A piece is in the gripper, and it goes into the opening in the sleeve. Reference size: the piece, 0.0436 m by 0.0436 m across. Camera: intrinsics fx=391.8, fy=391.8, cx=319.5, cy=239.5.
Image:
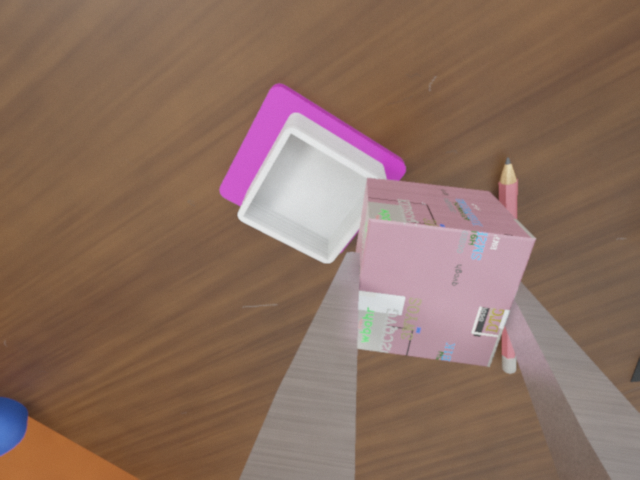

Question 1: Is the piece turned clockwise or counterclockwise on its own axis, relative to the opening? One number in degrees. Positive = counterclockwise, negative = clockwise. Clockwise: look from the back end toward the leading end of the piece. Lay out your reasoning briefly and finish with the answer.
Across its leading end, its midline runs from [360, 231] to [471, 245]
Matched to the opening, that would run from [369, 209] to [459, 266]
So it's rolled about 27° counterclockwise
Answer: 27
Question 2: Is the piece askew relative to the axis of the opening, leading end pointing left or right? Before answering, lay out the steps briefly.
Leading end at [415, 238]
30 mm back along its center line: [427, 278]
If it were straight, that would be at [430, 291]
The difference has a component of 3.4 px left
At about 3.24 px/mm, that's 3.4 / 3.24 = 1.0 mm
Its back end leans asin(1.0 / 30) = 2° that way, so its leading end points right
Answer: right
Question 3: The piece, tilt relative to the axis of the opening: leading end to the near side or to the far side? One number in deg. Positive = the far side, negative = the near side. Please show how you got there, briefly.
If it were straight, the piece would be seen about 35° from end-on
It's seen about 25° from end-on
Its back end leans 35 - 25 = 10° to the near side, so its leading end points to the far side
Answer: 10
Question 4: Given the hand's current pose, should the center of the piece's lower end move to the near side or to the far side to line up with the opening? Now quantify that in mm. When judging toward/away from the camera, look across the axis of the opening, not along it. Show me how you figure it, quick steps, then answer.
Leading end at [415, 238], opening at [311, 202]
Gap along the axis ≈ 21.9 mm
Pushed straight in, it lands at [407, 210]
Its miss has a component of 16.9 px to the far side
Scale that way ≈ 2.04 px/mm
Offset = 16.9 / 2.04 = 8.3 mm
Answer: 8.3 mm to the near side
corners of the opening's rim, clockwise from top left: [290, 132], [384, 188], [327, 260], [242, 216]
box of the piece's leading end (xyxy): [353, 178, 486, 292]
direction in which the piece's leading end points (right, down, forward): [0.10, -0.41, 0.91]
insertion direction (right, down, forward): [0.04, -0.56, 0.83]
